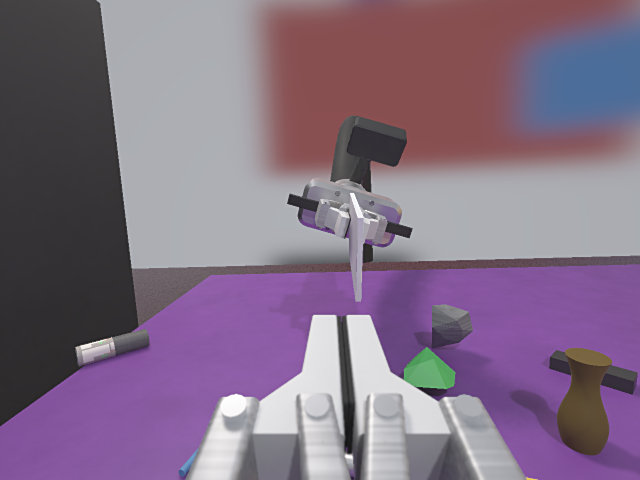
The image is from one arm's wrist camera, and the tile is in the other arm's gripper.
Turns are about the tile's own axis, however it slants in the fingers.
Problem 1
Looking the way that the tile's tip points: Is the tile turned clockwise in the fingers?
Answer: Yes

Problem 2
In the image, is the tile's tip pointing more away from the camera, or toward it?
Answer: Toward
